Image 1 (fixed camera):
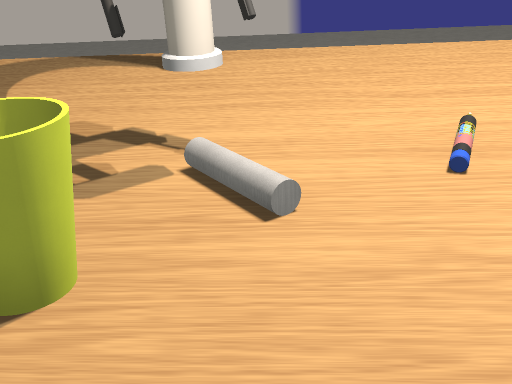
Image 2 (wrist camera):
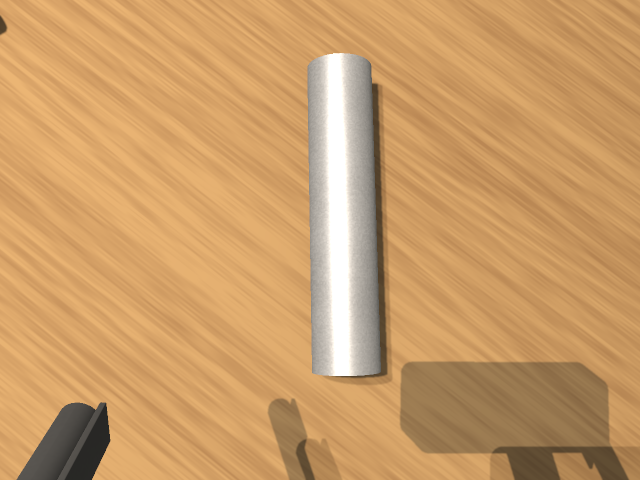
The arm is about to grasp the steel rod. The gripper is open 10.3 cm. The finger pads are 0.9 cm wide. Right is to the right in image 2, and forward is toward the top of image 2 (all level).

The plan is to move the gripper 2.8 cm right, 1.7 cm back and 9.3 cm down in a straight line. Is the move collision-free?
Yes
